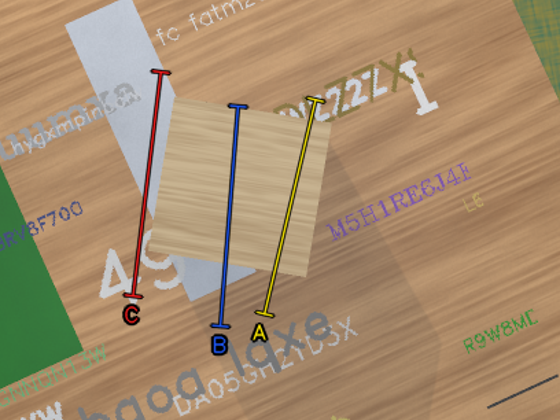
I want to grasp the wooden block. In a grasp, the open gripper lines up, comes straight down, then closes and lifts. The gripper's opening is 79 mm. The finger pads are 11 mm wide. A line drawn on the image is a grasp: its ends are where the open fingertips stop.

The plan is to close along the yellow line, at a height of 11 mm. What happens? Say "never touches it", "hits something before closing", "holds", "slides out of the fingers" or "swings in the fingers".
holds
